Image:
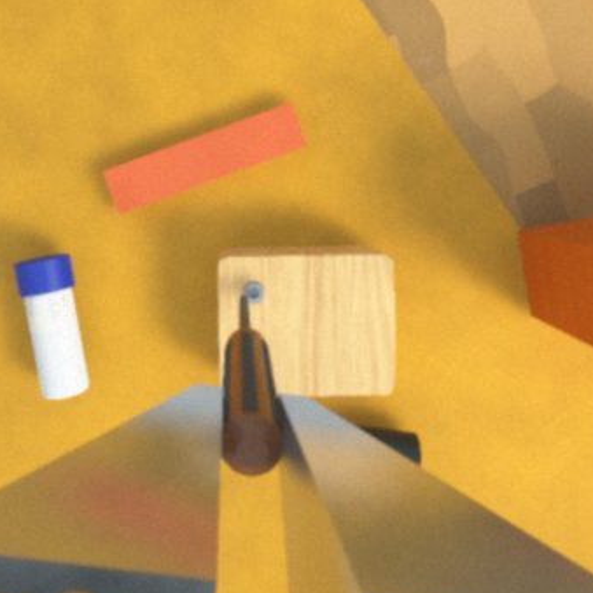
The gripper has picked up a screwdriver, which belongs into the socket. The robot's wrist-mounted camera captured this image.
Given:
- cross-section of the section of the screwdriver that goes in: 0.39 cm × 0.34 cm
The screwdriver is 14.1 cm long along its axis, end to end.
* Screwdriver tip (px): x=243, y=299
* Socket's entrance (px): x=254, y=293
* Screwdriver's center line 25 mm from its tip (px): x=244, y=313
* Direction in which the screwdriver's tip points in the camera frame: [0.03, -0.05, 1.00]
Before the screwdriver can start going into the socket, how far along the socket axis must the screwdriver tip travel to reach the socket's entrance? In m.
Can't tell exactly from nearly end-on: about 0.0000 to 0.0090 m. A side view would help.
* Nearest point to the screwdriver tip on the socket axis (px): x=254, y=294
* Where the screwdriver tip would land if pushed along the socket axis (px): x=243, y=298
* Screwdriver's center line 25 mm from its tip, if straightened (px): x=244, y=313
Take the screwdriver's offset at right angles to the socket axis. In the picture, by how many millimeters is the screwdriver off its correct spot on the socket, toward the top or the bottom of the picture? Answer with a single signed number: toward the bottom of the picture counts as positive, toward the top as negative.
+2.0 mm
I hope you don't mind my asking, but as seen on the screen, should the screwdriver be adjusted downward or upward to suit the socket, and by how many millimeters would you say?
Upward, 2.0 mm
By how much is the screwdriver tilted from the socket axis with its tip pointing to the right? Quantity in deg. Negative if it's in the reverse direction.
0
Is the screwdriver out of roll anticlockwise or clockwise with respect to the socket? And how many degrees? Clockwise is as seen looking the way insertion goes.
Hard to tell from this view: somewhere between 37 deg clockwise and 5 deg anticlockwise. A closer look or another angle would help.
